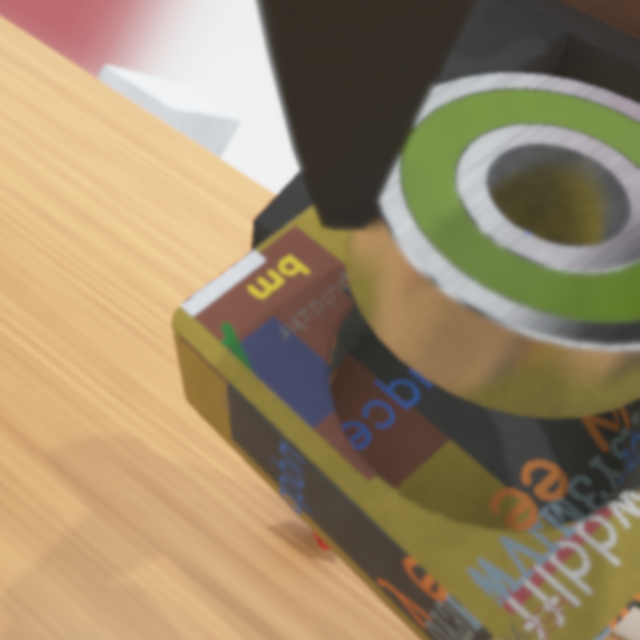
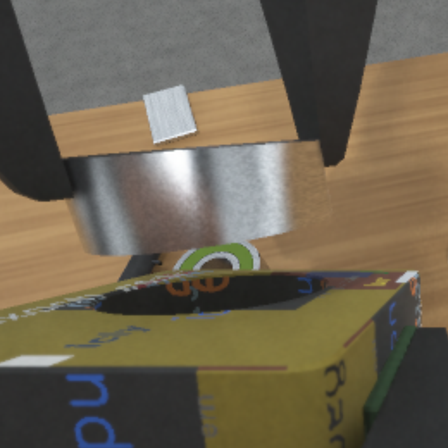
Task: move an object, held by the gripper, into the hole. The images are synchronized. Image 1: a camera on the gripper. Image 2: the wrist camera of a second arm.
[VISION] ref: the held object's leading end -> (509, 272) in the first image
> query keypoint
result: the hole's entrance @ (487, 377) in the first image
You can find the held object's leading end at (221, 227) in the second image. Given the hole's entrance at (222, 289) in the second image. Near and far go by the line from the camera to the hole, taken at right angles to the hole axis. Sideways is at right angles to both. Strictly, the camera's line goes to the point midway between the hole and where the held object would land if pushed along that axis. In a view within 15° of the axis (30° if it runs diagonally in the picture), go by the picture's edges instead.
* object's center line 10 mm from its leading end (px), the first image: (548, 207)
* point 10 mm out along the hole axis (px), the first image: (507, 329)
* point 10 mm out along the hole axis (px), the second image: (215, 231)
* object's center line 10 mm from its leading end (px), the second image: (204, 161)
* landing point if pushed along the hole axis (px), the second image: (228, 295)
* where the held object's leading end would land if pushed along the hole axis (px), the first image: (487, 329)

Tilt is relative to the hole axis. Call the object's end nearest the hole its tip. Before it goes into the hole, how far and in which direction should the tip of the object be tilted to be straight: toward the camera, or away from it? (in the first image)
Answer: 5° away from the camera

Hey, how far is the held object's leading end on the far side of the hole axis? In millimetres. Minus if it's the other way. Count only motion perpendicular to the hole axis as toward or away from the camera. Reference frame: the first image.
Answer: +6.1

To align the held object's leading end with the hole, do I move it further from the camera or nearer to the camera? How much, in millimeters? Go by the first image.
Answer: nearer, 6.1 mm

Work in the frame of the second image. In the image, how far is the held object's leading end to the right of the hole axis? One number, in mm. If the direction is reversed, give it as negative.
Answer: +0.9

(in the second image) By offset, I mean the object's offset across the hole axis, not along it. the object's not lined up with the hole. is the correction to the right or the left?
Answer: to the left

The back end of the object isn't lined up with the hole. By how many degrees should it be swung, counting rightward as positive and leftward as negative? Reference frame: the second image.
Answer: +7°
